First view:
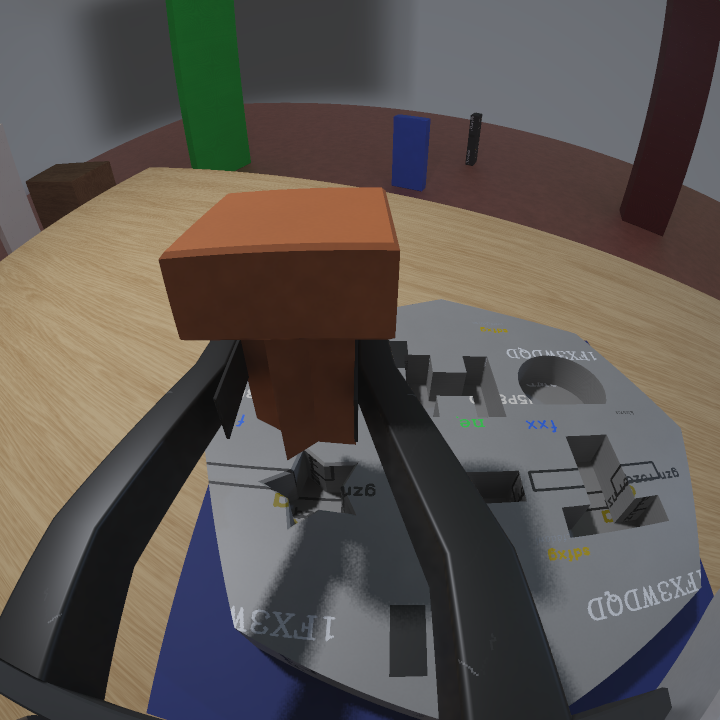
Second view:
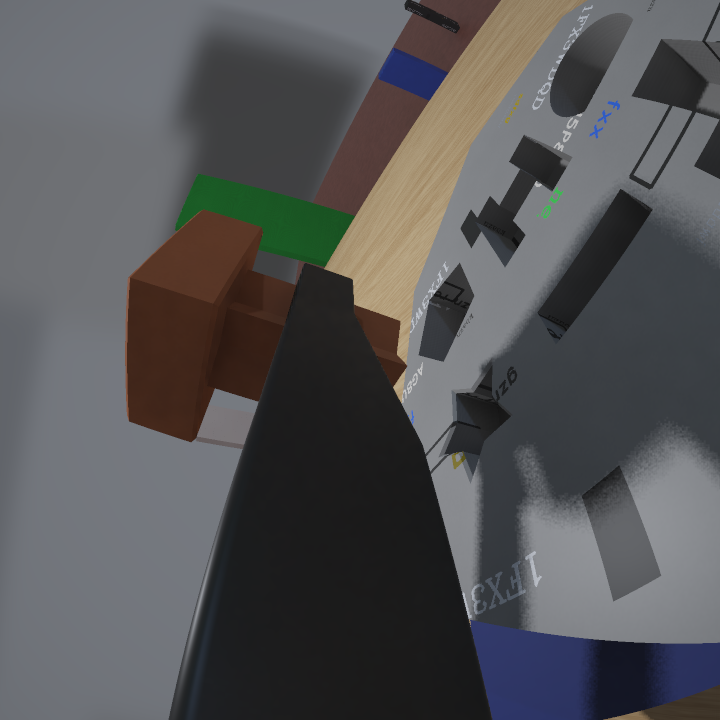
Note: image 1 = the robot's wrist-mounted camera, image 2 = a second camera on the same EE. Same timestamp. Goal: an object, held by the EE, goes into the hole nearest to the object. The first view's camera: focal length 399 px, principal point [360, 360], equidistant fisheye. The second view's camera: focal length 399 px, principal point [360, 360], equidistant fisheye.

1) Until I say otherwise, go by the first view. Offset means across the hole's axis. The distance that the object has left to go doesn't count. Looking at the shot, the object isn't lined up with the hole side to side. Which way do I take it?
Left
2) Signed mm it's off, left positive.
-3 mm
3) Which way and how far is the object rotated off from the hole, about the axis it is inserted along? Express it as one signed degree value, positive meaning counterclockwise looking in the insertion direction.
+2°
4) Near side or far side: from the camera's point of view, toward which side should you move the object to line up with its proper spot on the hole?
Near side
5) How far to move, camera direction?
4 mm toward the camera.
